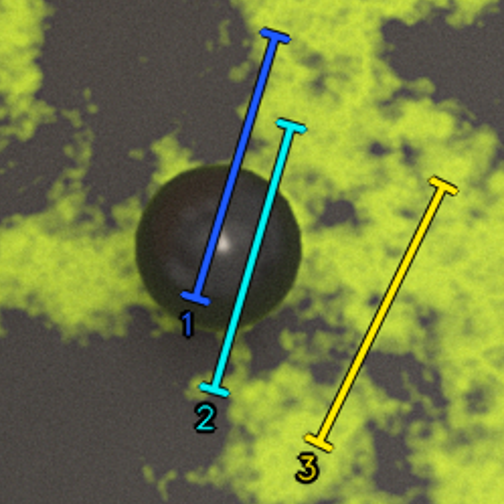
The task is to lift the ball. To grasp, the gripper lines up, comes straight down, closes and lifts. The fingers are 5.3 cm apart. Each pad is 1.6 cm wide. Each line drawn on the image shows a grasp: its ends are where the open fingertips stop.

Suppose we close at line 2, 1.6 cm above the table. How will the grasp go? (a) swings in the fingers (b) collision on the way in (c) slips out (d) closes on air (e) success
e
